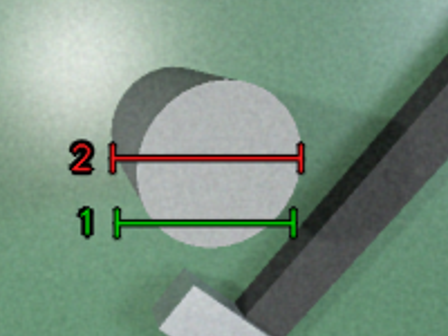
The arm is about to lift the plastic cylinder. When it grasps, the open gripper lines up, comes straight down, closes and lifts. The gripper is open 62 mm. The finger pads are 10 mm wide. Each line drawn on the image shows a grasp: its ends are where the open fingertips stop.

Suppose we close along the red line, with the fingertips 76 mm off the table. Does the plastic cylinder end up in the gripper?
Yes.
